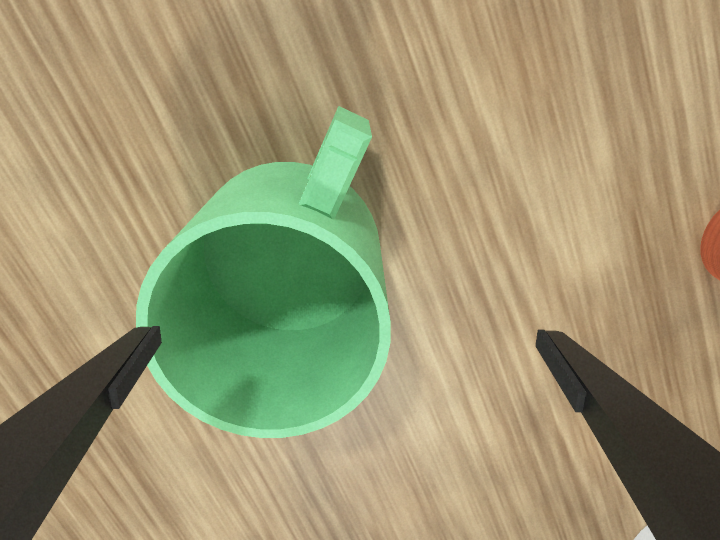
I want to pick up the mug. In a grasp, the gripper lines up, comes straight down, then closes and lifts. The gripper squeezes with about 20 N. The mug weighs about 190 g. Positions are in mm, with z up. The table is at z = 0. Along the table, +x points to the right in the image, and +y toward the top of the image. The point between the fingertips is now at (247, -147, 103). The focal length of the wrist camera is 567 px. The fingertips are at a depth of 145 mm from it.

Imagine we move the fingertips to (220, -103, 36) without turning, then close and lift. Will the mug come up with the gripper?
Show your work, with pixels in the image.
Open fingertips: (126, 125) and (412, 129)
Their height above the table: 36 mm
Way in: clear.
The fingers overlap it by 27 mm from their tips.
Width at the pads: 12 mm
Once gripped, the pads press on it head-on.
Weight: about 190 g
Center of mass: (286, 267), 57 mm horizontally from the middle of where it's gripped
The pads can hold that.
Answer: Yes.

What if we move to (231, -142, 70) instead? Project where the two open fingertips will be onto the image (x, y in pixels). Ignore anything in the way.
(141, 268) and (454, 272)

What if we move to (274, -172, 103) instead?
(273, 416) and (623, 418)

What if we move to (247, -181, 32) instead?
(229, 324) and (472, 327)

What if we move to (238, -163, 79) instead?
(161, 344) and (475, 347)
